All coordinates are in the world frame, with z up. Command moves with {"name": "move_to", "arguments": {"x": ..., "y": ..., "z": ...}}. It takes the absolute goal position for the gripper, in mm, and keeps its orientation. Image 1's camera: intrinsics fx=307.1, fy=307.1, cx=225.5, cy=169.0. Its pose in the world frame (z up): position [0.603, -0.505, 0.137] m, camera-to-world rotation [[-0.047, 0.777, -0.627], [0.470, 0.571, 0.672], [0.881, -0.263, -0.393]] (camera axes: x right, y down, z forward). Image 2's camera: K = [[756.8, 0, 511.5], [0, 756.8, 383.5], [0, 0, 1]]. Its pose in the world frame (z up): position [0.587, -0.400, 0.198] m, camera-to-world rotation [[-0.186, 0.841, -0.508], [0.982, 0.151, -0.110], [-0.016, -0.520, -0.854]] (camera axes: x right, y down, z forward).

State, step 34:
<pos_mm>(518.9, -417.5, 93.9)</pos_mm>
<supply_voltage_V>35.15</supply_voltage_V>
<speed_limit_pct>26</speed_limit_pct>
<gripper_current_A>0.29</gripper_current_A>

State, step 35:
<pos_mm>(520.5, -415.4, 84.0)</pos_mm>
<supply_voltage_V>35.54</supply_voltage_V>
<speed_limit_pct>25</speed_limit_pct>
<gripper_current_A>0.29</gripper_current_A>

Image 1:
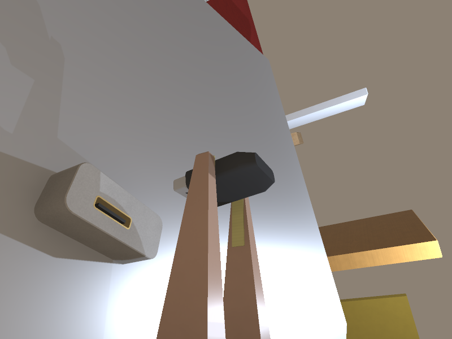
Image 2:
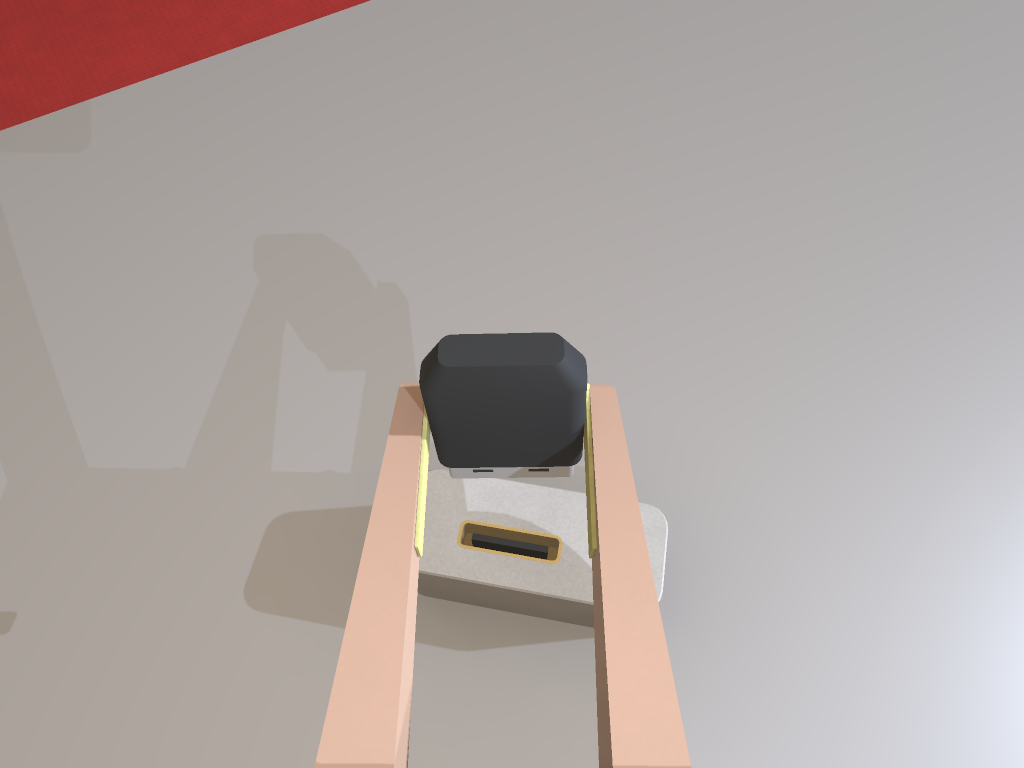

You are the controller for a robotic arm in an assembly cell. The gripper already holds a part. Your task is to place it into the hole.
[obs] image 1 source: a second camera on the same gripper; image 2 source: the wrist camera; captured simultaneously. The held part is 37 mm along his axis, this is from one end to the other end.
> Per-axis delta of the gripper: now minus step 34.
(1.6, 2.1, -9.9)
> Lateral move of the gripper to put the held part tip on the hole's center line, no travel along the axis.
{"name": "move_to", "arguments": {"x": 519.9, "y": -416.7, "z": 84.0}}
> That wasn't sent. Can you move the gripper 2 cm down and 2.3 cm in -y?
{"name": "move_to", "arguments": {"x": 520.5, "y": -438.4, "z": 64.0}}
